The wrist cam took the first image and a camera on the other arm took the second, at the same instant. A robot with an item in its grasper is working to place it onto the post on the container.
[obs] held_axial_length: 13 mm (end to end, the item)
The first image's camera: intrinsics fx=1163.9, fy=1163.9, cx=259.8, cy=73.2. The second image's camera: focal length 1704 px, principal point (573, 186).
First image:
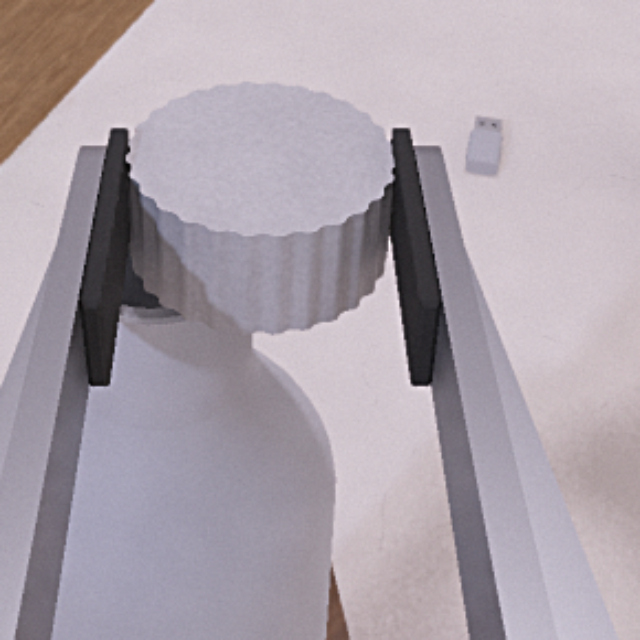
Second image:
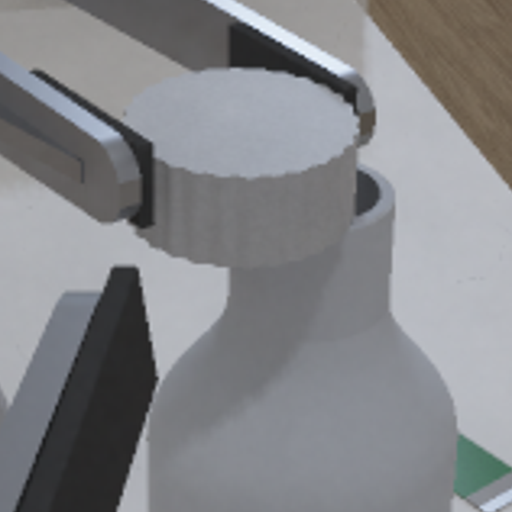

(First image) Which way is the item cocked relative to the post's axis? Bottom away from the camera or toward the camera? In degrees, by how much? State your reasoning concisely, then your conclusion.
If it were straight, the item would be seen about 49° from end-on
It's seen about 51° from end-on
Its back end leans 51 - 49 = 2° away from the camera, so its bottom points toward the camera
Answer: toward, 2°
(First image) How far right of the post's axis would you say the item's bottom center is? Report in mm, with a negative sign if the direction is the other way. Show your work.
Bottom at (258, 244), post at (156, 252)
Gap along the axis ≈ 1.1 mm
Pushed straight on, it lands at (258, 252)
Its miss has a component of 101.9 px right
Scale that way ≈ 8.64 px/mm
Offset = 101.9 / 8.64 = 11.8 mm
Answer: 11.8
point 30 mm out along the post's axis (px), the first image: (144, 28)
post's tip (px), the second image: (312, 190)
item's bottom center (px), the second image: (240, 207)
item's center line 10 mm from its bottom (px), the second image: (241, 140)
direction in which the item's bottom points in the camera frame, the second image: [-0.11, 0.86, 0.50]
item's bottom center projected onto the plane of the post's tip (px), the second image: (240, 214)
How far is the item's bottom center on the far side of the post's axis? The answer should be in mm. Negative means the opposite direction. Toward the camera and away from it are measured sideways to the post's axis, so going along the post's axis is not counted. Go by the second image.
-7.1
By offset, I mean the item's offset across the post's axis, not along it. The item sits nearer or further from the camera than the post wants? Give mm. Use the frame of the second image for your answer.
Nearer, 7.1 mm.
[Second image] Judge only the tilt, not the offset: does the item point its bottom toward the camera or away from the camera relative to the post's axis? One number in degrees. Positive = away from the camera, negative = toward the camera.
2
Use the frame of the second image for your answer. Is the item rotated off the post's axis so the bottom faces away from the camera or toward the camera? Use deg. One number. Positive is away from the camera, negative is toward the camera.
2
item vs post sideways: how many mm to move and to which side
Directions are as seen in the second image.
9.4 mm, right
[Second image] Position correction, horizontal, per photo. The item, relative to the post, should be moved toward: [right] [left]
Right
